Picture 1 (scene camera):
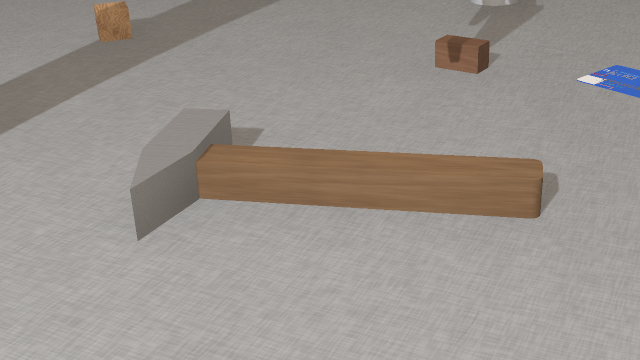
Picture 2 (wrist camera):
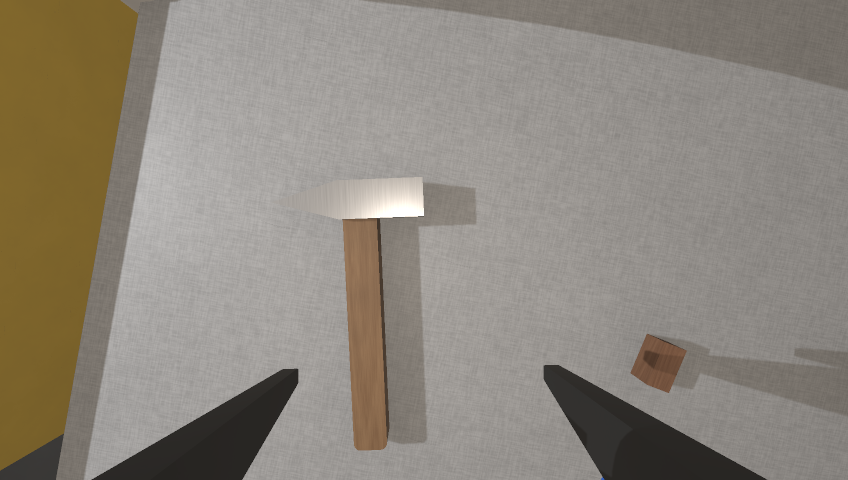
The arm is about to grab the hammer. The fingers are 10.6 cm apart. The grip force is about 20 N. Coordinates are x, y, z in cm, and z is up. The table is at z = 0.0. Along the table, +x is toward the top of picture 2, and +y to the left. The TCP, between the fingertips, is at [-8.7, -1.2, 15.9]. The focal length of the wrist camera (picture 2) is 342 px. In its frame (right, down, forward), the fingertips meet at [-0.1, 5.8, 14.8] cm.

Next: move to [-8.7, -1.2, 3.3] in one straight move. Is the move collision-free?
Yes

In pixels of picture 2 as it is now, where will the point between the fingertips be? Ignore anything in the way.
[420, 305]

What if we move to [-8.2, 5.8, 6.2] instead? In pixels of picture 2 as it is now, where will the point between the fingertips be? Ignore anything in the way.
[321, 309]

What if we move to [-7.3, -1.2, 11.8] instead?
[421, 317]
